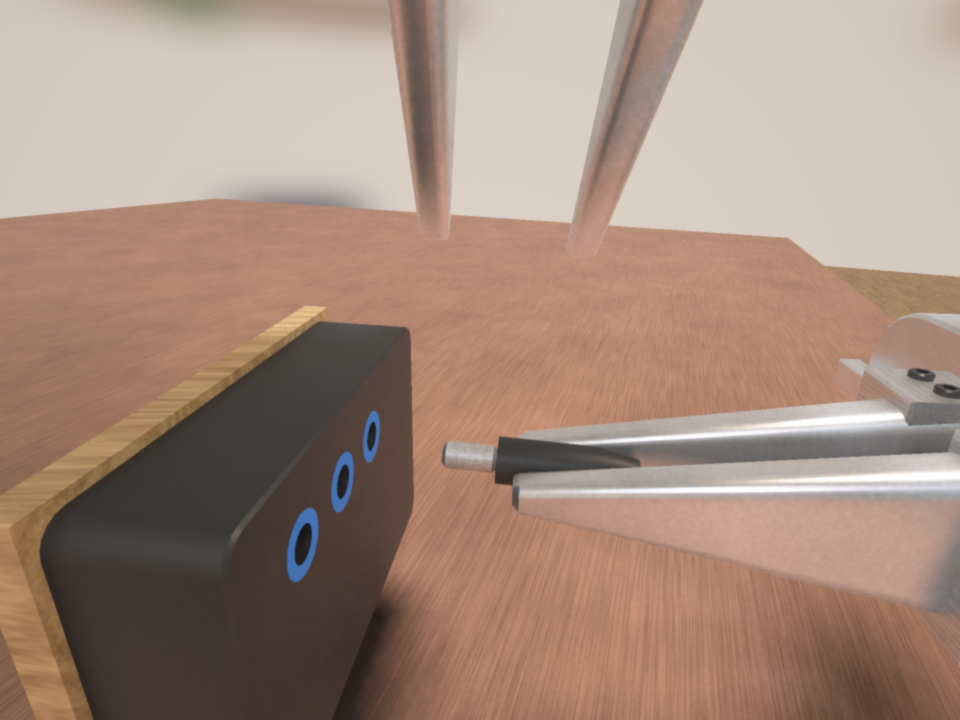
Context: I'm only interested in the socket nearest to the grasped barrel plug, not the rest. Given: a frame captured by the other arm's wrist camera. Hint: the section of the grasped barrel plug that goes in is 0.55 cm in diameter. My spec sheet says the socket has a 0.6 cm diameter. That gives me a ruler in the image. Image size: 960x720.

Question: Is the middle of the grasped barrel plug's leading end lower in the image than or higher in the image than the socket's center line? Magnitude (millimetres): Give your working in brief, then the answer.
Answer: Leading end at (443, 453), socket at (371, 436)
Gap along the axis ≈ 14.5 mm
Pushed straight in, it lands at (374, 447)
Its miss has a component of 10.9 px down in the image
Scale that way ≈ 4.97 px/mm
Offset = 10.9 / 4.97 = 2.2 mm
So: lower, 2.2 mm
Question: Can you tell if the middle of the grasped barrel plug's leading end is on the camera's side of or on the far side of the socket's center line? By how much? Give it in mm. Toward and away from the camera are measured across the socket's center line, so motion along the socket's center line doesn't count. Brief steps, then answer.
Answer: Leading end at (443, 453), socket at (371, 436)
Gap along the axis ≈ 14.5 mm
Pushed straight in, it lands at (374, 447)
Its miss has a component of 3.7 px away from the camera
Scale that way ≈ 1.42 px/mm
Offset = 3.7 / 1.42 = 2.6 mm
So: far side, 2.6 mm
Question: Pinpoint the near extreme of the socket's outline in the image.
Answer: (367, 435)
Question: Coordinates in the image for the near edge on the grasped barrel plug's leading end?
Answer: (442, 453)
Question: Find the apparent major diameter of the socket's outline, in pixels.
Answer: 30 px
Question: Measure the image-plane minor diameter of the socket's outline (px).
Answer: 9 px
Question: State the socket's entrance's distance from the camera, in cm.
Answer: 11.2 cm
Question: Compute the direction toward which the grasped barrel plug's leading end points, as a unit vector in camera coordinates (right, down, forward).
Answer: [-0.99, -0.09, 0.09]
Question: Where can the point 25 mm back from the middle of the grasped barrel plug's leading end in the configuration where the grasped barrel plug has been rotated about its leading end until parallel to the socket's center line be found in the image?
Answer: (567, 465)
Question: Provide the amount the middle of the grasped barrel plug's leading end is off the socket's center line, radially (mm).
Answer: 3.4 mm
